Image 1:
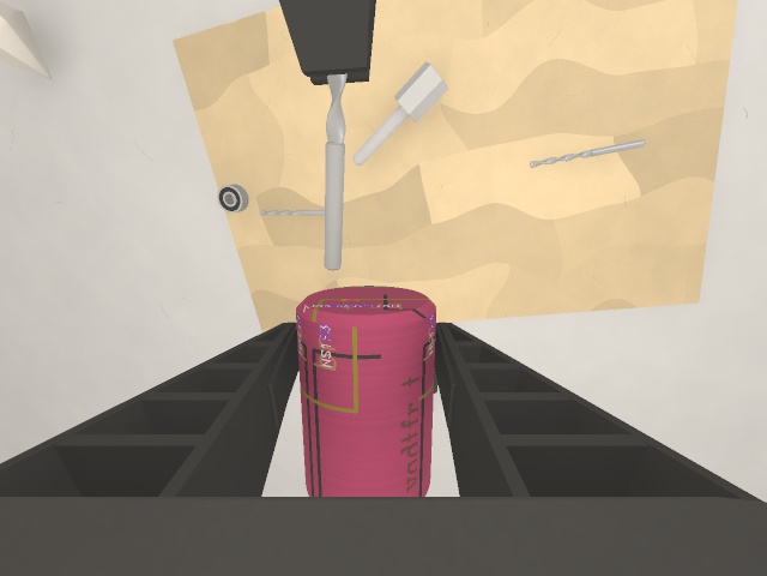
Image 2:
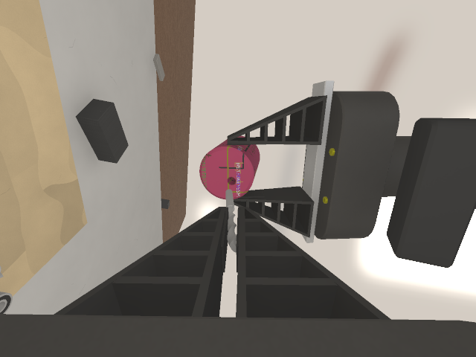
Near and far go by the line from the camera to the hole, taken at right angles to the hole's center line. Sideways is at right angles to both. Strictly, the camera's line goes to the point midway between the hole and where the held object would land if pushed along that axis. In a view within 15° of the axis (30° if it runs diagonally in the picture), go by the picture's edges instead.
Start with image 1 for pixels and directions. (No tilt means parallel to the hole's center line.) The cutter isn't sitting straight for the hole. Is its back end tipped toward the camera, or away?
Toward

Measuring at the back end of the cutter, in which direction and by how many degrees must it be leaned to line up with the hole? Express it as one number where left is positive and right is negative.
+3°

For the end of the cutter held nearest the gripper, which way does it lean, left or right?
right

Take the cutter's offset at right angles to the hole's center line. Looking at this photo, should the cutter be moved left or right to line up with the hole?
It should be moved right.
